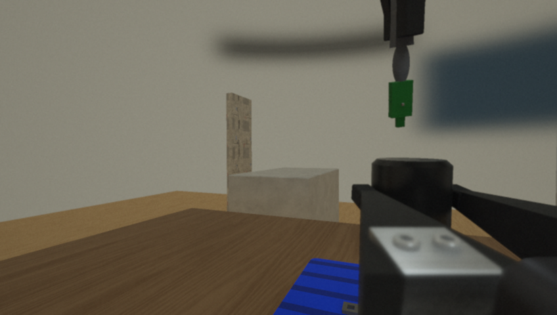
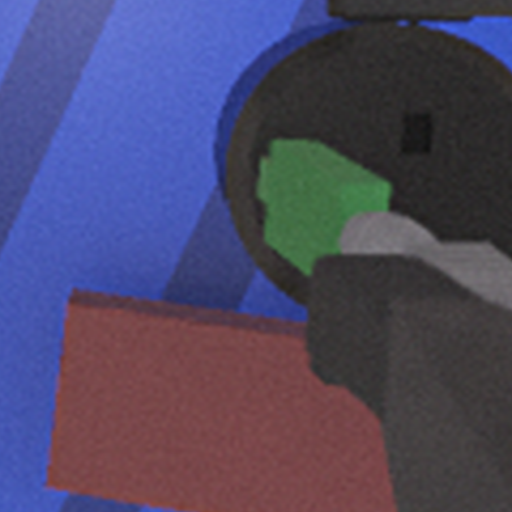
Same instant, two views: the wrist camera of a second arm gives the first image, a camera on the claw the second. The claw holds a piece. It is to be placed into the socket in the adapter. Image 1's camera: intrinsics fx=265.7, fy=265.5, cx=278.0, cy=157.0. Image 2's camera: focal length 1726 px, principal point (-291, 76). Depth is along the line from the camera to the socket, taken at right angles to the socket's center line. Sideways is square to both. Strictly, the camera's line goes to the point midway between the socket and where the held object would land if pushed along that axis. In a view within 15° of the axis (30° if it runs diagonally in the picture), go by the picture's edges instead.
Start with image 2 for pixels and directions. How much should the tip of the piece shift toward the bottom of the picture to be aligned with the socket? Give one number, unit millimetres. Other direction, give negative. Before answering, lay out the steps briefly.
Leading end at (270, 177), socket at (417, 133)
Gap along the axis ≈ 16.1 mm
Pushed straight in, it lands at (260, 163)
Its miss has a component of 33.4 px toward the bottom of the picture
Scale that way ≈ 9.03 px/mm
Offset = 33.4 / 9.03 = 3.7 mm
Final answer: -3.7
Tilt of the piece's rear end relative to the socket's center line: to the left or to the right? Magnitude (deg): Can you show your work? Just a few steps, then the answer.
Leading end at (270, 177)
20 mm back along its center line: (347, 230)
If it were straight, that would be at (286, 199)
The difference has a component of 62.6 px to the right
At about 11.69 px/mm, that's 62.6 / 11.69 = 5.4 mm
Its rear end leans asin(5.4 / 20) = 16° that way, so its leading end points to the left
Final answer: right, 16°
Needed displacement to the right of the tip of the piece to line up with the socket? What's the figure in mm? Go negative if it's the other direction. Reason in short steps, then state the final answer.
Leading end at (270, 177), socket at (417, 133)
Gap along the axis ≈ 16.1 mm
Pushed straight in, it lands at (260, 163)
Its miss has a component of 156.3 px to the left
Scale that way ≈ 9.67 px/mm
Offset = 156.3 / 9.67 = 16.2 mm
Final answer: 16.2
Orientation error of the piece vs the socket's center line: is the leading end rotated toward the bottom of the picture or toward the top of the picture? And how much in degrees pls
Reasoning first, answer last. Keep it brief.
Leading end at (270, 177)
20 mm back along its center line: (347, 230)
If it were straight, that would be at (286, 199)
The difference has a component of 30.3 px toward the bottom of the picture
At about 10.93 px/mm, that's 30.3 / 10.93 = 2.8 mm
Its rear end leans asin(2.8 / 20) = 8° that way, so its leading end points toward the top of the picture
Final answer: up, 8°
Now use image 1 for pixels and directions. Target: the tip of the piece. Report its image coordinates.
(399, 126)
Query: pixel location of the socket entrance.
(423, 159)
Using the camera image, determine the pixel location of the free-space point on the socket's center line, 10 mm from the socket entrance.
(424, 137)
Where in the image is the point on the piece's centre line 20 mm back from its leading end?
(400, 87)
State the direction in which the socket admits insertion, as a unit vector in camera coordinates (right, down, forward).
[0.00, 1.00, 0.05]
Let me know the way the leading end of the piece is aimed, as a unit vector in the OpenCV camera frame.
[0.13, 0.94, 0.32]
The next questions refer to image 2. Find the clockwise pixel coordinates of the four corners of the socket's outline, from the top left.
(403, 111), (433, 112), (431, 155), (401, 153)
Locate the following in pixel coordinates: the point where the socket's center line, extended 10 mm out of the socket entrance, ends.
(432, 140)
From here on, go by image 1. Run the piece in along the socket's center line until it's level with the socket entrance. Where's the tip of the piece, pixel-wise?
(399, 157)
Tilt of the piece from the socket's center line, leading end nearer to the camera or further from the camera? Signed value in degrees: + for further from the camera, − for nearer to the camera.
18
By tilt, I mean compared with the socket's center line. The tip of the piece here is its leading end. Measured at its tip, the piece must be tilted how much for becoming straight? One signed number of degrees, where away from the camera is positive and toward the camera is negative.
-18°
